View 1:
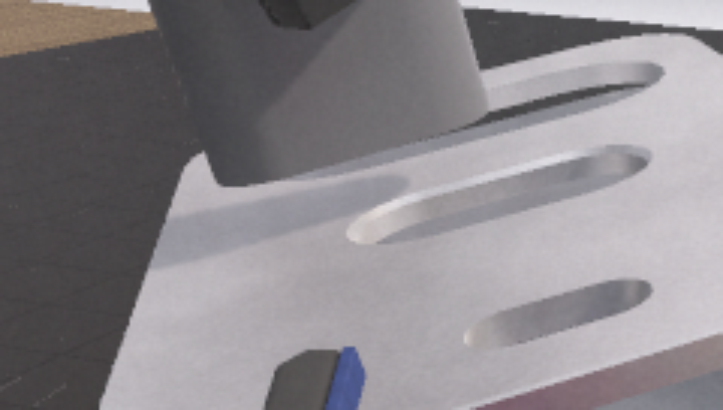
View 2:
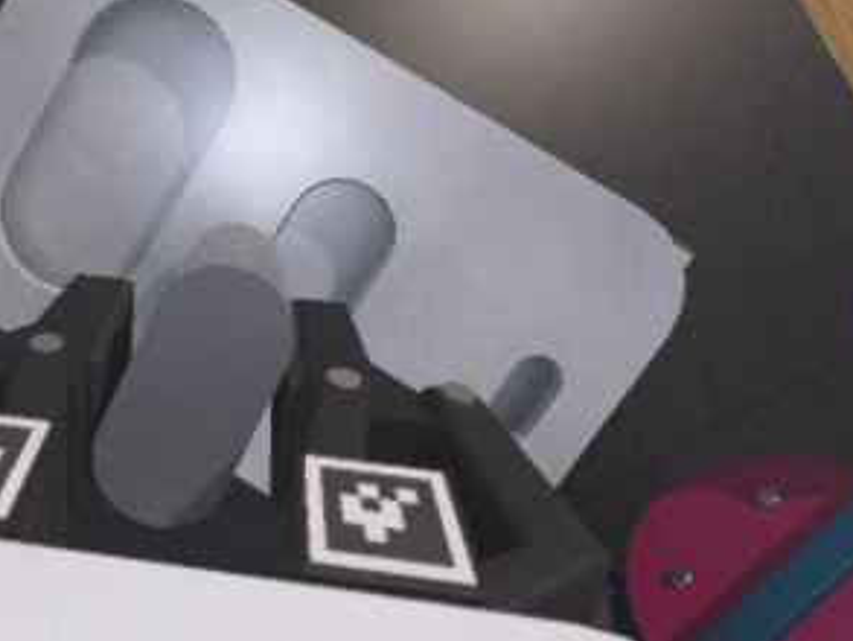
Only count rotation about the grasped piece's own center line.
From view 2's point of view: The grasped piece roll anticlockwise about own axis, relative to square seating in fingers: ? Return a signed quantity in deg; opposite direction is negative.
-20

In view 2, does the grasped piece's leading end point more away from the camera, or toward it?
away

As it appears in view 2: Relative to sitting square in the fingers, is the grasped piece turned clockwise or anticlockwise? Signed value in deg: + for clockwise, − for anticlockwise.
+20

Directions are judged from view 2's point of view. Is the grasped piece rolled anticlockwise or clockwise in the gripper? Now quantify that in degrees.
20° clockwise

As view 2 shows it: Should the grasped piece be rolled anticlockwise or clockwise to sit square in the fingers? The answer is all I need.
anticlockwise
